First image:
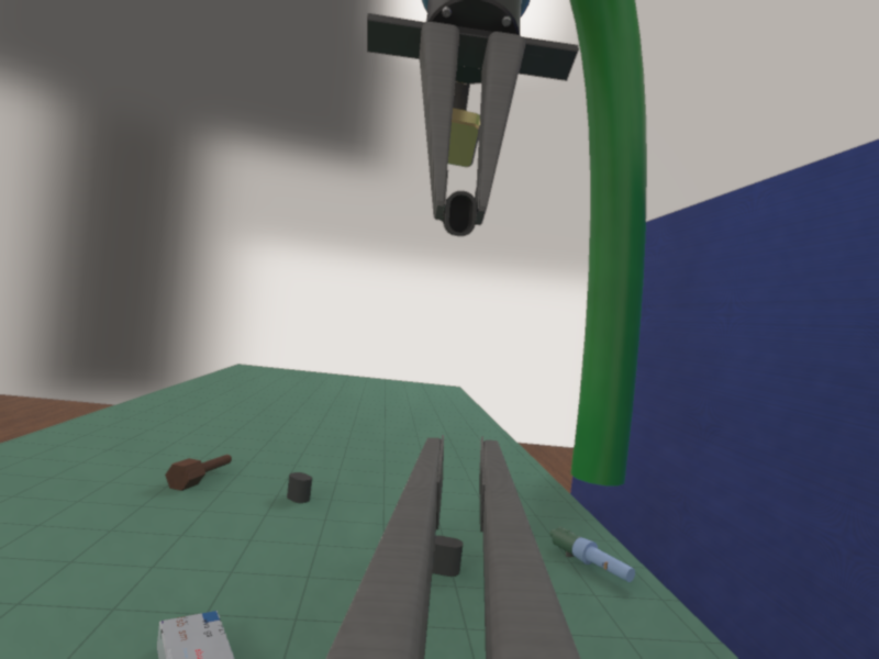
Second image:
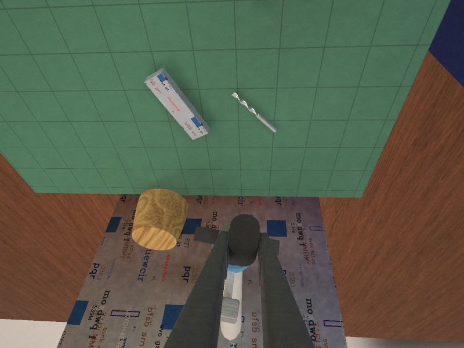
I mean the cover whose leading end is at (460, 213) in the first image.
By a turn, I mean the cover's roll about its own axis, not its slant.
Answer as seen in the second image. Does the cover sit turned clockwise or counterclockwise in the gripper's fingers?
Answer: clockwise
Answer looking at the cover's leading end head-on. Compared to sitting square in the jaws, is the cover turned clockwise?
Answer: no
